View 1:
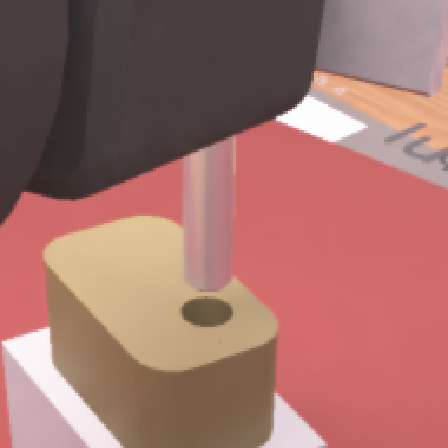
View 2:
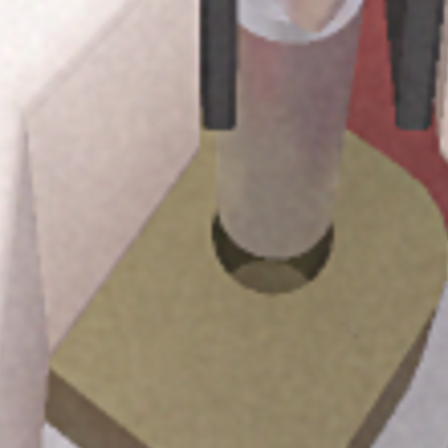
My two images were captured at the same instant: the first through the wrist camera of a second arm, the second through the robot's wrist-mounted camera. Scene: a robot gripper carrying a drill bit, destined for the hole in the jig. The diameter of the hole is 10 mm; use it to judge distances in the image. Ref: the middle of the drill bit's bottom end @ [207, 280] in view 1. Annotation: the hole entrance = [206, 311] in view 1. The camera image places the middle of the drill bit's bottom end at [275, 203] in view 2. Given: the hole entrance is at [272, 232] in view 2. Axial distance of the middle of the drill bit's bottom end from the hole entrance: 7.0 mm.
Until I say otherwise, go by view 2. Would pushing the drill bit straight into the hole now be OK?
Yes. It's lined up and straight, so push it straight in.
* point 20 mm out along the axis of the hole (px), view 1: [208, 219]
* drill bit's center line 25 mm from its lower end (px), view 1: [209, 159]
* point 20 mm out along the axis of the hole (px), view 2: [279, 142]
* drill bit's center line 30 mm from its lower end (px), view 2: [286, 46]
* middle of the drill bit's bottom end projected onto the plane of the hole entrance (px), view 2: [273, 232]
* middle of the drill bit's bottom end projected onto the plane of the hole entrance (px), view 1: [206, 311]
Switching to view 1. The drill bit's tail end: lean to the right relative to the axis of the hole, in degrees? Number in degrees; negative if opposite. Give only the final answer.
0.0
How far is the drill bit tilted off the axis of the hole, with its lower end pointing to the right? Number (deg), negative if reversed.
0.0
